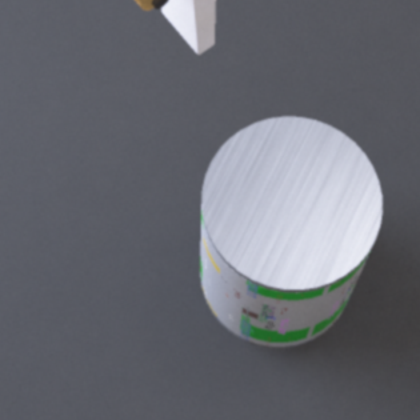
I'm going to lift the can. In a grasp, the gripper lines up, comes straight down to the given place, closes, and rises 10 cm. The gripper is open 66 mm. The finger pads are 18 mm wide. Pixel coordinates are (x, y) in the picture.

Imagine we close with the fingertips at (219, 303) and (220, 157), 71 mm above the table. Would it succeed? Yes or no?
No
